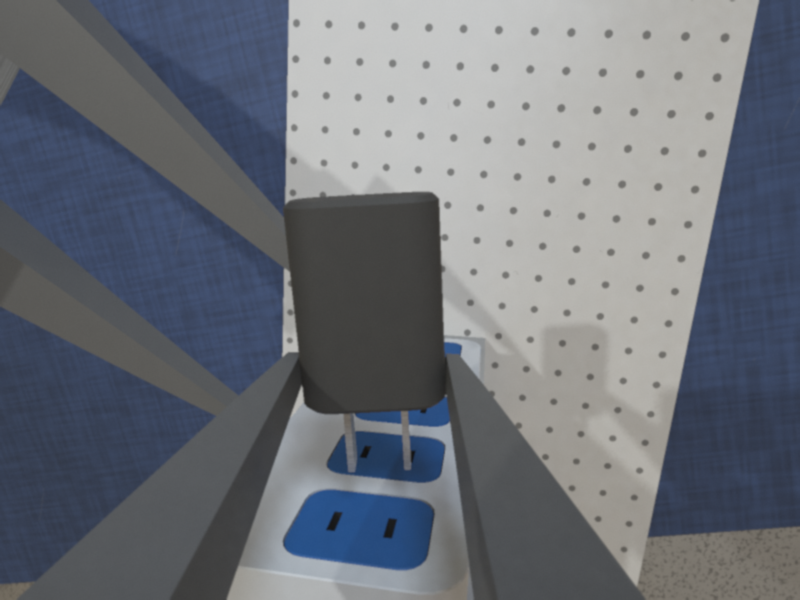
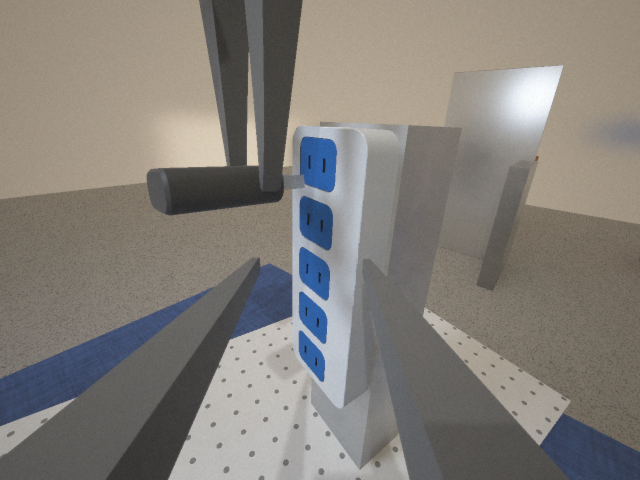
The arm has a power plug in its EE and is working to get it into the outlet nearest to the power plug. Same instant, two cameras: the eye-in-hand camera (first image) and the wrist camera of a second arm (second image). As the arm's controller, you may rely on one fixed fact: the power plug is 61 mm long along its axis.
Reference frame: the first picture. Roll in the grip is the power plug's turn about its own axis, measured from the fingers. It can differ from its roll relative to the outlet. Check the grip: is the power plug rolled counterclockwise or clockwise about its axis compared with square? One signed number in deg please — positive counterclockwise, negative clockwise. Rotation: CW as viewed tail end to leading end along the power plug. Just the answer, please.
0
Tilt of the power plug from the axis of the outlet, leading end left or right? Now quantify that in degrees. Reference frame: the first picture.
right, 4 degrees
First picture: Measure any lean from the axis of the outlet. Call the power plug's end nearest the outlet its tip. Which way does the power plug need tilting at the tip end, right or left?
Left
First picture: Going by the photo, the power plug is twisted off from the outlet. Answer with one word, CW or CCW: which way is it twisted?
CCW
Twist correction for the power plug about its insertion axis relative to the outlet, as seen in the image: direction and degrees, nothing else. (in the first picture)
clockwise 9°
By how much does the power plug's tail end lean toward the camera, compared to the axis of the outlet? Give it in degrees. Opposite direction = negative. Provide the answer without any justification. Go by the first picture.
+1
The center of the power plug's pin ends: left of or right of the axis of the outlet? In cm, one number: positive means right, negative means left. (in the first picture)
+0.39
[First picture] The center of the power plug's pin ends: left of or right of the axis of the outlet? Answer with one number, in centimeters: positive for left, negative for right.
-0.39
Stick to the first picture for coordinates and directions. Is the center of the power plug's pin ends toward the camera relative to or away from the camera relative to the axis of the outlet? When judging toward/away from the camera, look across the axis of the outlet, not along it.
away
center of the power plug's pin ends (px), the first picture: (380, 464)
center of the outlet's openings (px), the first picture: (362, 524)
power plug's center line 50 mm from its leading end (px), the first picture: (365, 251)
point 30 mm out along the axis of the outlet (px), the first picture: (363, 399)
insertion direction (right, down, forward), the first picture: [-0.02, 0.97, 0.23]
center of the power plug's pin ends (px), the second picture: (296, 181)
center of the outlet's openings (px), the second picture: (316, 163)
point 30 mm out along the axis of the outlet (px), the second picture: (260, 167)
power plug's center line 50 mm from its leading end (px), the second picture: (189, 189)
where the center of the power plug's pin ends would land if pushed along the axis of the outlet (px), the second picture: (313, 179)
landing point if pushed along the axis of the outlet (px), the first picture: (379, 503)
